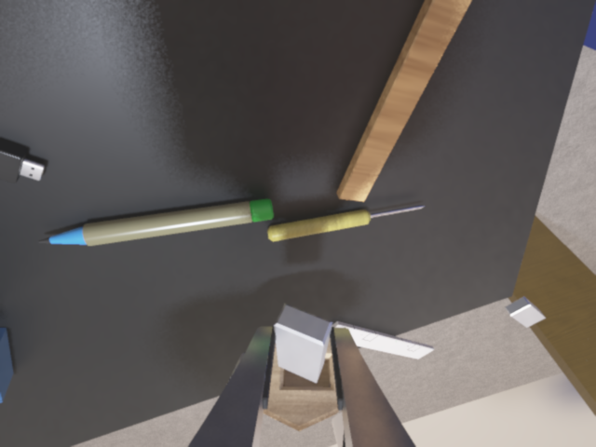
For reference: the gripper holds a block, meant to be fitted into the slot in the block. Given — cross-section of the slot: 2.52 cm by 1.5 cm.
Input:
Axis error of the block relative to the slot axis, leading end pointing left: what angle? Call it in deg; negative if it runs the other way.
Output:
1
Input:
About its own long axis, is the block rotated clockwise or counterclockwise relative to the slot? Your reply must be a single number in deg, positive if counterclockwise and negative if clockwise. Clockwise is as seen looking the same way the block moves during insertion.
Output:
-22
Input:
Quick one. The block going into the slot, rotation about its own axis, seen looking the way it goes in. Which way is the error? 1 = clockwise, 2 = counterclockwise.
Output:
1
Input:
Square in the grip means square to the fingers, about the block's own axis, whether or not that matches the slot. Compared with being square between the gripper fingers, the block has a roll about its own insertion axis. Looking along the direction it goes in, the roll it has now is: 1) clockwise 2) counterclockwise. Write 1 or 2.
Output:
1
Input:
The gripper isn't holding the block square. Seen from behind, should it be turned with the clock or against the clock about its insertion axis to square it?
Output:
It should be turned against the clock.
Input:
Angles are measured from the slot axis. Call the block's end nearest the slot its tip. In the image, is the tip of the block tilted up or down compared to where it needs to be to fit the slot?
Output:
down
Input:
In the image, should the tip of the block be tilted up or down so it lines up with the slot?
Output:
up
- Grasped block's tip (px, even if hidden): (301, 365)
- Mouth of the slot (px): (306, 371)
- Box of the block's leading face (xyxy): [281, 350, 321, 381]
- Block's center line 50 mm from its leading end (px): (303, 324)
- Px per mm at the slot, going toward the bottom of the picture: 2.0
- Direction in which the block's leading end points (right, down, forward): [-0.01, 0.63, 0.78]
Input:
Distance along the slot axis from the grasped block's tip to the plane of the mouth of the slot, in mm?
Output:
Can't tell exactly from nearly end-on: about 4 to 25 mm. A side view would help.
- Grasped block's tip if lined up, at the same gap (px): (307, 365)
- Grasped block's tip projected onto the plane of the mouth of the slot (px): (301, 371)
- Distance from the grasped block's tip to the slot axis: 3.0 mm
